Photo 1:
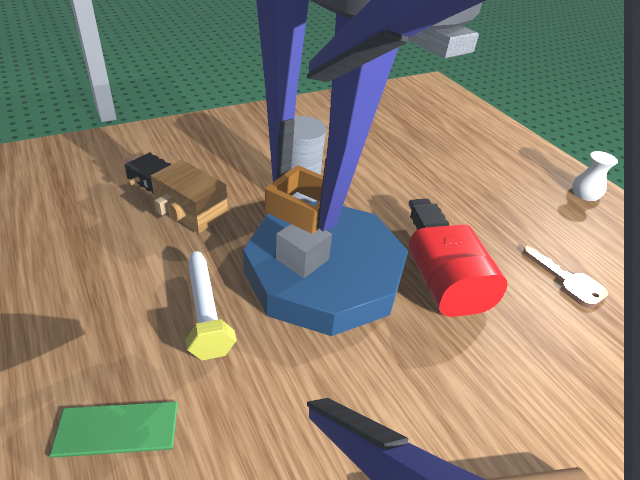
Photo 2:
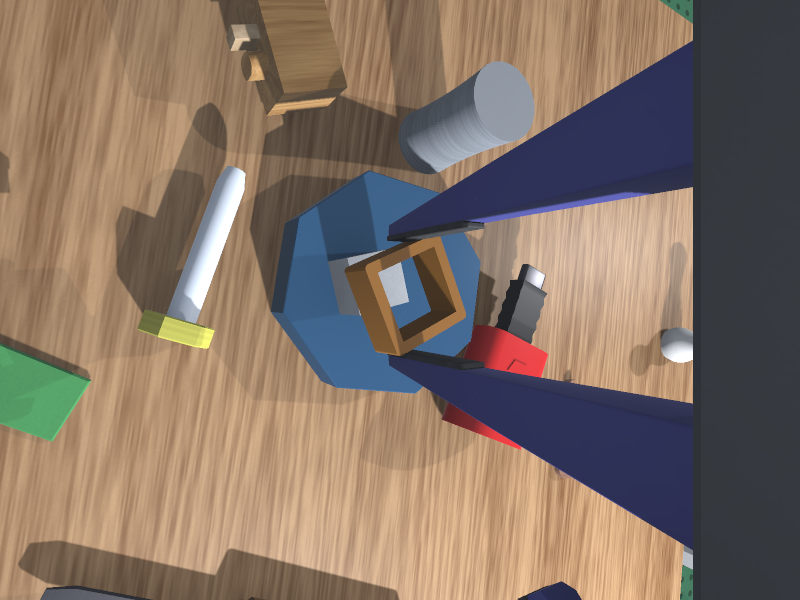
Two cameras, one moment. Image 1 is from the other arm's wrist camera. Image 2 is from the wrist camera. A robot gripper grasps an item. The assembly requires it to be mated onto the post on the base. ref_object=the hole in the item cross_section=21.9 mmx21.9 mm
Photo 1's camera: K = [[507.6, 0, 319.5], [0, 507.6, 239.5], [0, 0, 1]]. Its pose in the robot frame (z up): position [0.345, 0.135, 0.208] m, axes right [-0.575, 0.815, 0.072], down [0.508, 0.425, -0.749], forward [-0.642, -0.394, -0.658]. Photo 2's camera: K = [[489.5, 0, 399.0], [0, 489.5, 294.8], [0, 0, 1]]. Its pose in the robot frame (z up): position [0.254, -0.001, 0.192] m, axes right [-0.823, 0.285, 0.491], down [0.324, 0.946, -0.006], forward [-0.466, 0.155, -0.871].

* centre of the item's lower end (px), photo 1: [303, 209]
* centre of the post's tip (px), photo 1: [304, 233]
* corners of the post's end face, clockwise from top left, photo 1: [276, 233], [303, 216], [332, 233], [305, 252]
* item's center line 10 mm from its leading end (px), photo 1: [305, 192]
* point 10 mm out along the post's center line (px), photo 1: [305, 219]
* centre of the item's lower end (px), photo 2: [395, 293]
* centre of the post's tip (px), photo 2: [379, 280]
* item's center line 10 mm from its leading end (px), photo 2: [413, 293]
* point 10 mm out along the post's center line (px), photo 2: [392, 279]
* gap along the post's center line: 22.1 mm
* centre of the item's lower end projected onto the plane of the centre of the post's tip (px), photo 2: [365, 294]
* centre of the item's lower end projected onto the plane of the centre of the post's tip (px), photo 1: [301, 242]

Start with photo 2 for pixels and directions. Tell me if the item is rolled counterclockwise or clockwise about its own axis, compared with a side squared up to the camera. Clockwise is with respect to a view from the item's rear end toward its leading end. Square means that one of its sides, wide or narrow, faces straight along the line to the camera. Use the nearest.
counterclockwise

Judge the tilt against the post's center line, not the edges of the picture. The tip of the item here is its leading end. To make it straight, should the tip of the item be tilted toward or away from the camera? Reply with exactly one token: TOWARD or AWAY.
AWAY

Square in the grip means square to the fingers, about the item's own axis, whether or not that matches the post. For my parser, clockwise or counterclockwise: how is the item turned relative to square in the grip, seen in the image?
counterclockwise

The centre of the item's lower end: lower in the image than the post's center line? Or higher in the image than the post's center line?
lower

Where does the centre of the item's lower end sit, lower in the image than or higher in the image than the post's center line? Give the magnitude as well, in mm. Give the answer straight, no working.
lower, 4.8 mm

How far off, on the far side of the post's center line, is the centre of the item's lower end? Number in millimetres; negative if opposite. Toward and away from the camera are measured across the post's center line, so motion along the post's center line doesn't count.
-5.7

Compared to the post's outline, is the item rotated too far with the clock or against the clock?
against

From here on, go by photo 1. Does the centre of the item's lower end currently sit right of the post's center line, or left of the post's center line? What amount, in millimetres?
left, 1.3 mm

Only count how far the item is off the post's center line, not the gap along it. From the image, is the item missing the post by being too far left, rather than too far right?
Yes
